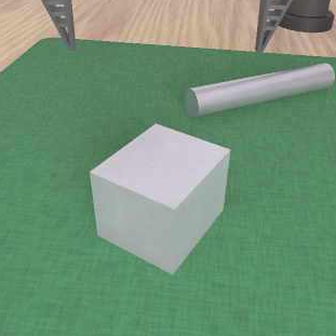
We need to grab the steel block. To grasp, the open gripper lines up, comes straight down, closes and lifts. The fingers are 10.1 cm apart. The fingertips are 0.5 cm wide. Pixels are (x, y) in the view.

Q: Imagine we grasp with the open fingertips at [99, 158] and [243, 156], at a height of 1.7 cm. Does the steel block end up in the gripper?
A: No.
